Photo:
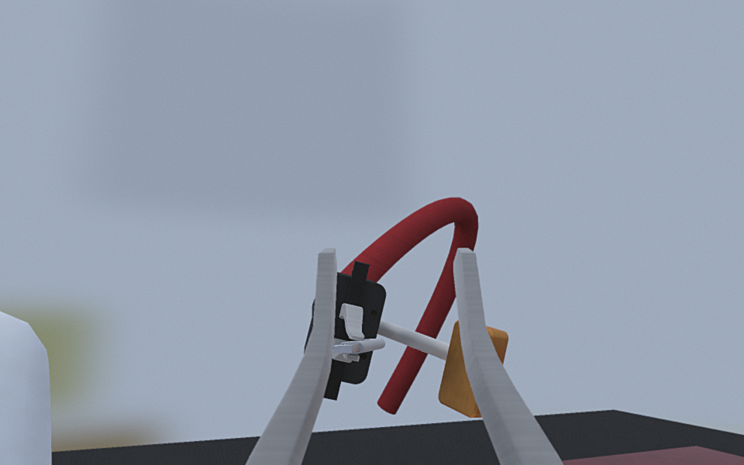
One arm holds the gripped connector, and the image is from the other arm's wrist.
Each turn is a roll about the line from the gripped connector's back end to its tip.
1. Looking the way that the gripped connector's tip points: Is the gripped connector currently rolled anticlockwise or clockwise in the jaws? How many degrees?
19° clockwise
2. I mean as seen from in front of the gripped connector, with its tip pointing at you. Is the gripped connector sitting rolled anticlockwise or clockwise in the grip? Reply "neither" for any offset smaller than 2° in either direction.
anticlockwise
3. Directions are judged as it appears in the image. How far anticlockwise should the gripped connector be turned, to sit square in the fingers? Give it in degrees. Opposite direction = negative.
-19
